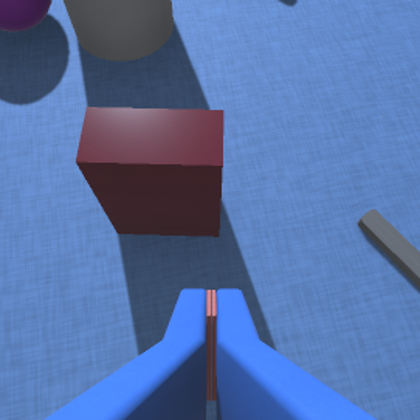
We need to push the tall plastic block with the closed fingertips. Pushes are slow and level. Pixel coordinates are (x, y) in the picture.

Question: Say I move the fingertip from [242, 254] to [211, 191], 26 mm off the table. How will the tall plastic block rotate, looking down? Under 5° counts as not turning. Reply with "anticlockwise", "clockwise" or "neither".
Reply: anticlockwise
